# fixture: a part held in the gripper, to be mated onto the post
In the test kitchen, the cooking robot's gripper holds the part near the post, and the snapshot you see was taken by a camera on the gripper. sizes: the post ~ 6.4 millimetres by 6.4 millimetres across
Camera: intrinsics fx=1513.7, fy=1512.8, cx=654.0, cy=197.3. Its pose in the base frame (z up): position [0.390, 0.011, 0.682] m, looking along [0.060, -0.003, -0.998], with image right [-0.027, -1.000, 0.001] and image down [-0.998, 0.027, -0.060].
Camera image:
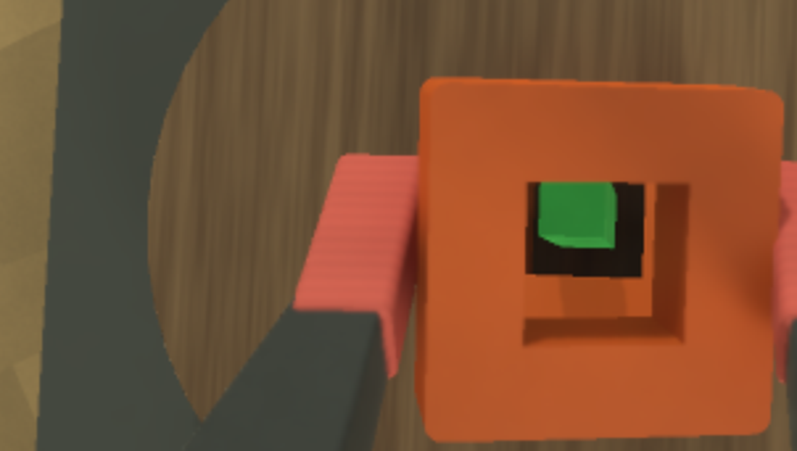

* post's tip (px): (572, 204)
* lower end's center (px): (580, 243)
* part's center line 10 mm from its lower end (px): (600, 259)
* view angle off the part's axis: 13 deg
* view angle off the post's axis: 4 deg
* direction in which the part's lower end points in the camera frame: [-0.22, -0.11, 0.97]

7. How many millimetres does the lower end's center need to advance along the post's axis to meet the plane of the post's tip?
Can't tell exactly from nearly end-on: probably 0 to 14 mm. A side view would settle it.
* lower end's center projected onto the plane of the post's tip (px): (584, 246)

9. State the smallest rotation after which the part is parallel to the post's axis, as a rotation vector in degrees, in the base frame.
[-12, 10, 0]

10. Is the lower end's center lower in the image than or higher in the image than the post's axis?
lower

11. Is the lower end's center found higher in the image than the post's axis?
no

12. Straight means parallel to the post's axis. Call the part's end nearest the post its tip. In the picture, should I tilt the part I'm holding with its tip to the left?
No

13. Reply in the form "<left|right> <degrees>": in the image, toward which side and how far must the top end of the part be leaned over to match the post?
left 13

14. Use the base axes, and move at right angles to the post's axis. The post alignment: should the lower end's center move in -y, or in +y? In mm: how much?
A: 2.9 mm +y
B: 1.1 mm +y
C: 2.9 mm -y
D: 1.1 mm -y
B

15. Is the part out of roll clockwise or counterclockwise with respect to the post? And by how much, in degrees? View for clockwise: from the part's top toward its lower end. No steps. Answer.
counterclockwise, 1 deg

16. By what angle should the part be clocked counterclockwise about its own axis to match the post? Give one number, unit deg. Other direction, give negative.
-1

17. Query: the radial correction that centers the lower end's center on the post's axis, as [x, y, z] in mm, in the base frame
[4.1, 1.1, 0.0]

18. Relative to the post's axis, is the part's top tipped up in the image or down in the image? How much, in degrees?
down, 10 deg

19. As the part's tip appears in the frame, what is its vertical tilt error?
Tip tilted up
